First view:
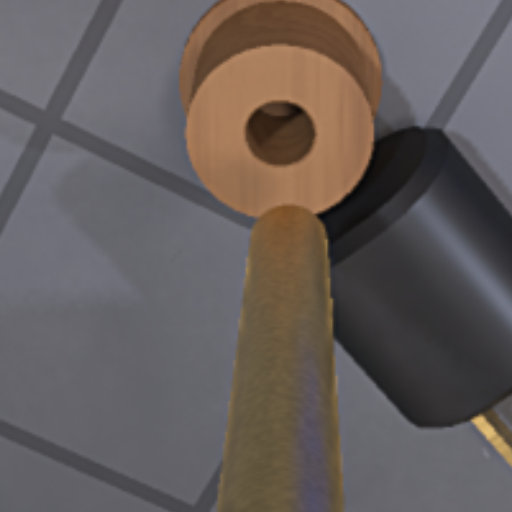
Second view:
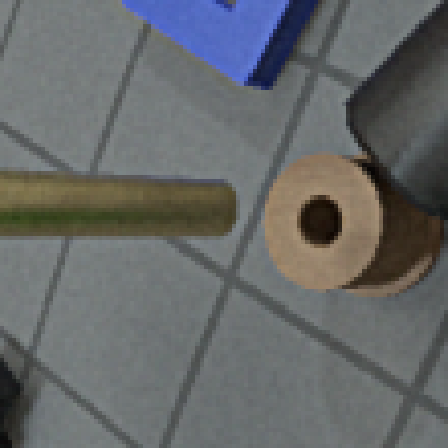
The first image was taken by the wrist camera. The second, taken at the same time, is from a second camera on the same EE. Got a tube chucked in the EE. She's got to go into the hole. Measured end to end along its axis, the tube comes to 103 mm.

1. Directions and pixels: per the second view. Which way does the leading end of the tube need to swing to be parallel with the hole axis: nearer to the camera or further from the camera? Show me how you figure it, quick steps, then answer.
Leading end at (219, 208)
30 mm back along its center line: (32, 204)
If it were straight, that would be at (60, 199)
The difference has a component of 31.8 px further from the camera
At about 5.62 px/mm, that's 31.8 / 5.62 = 5.7 mm
Its tail end leans asin(5.7 / 30) = 11° that way, so its leading end points nearer to the camera
=> further
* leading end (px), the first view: (288, 242)
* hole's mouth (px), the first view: (279, 134)
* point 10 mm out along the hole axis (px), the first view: (279, 167)
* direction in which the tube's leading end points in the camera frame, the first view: [-0.01, -0.17, 0.99]
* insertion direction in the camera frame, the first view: [-0.02, -0.35, 0.94]
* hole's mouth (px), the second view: (320, 221)
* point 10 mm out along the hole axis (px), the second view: (286, 219)
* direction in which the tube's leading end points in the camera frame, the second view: [0.64, -0.01, 0.77]
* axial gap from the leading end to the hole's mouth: 28.1 mm
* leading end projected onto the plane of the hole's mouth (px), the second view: (324, 214)
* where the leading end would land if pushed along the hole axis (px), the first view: (288, 140)
